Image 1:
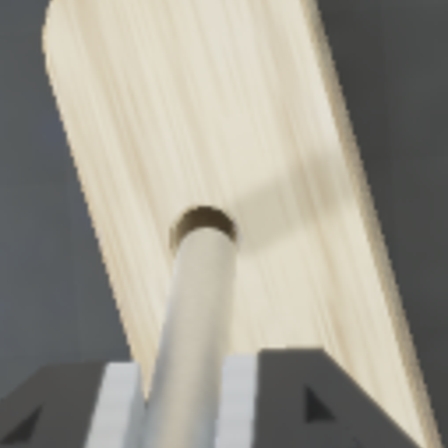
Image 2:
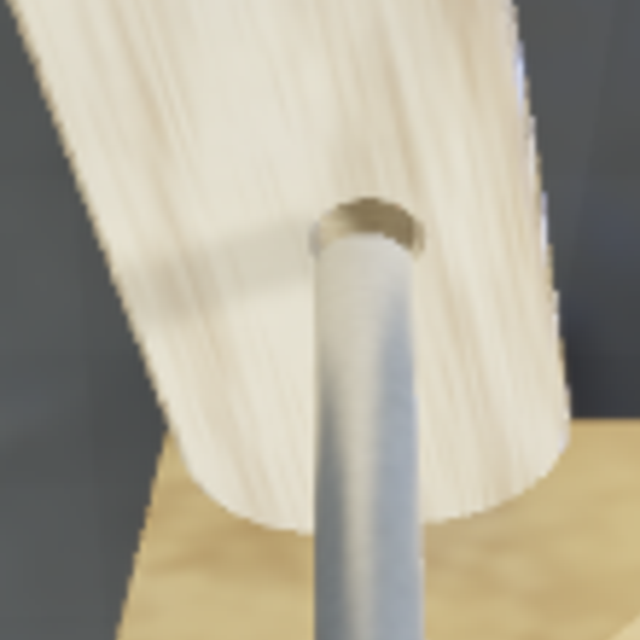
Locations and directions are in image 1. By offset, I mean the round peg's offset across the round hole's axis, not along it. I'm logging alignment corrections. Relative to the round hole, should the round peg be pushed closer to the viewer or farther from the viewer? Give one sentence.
It should be pushed closer to the viewer.
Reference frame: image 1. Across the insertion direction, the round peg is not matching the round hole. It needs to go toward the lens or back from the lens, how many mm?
Toward the lens, 0.7 mm.
